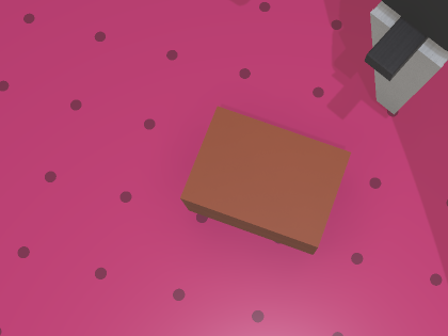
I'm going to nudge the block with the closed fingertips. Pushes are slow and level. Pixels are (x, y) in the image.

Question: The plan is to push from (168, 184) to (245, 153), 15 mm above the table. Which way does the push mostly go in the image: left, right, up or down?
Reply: right

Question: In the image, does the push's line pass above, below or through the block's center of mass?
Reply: Above it

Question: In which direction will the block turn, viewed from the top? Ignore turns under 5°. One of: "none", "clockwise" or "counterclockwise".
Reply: clockwise
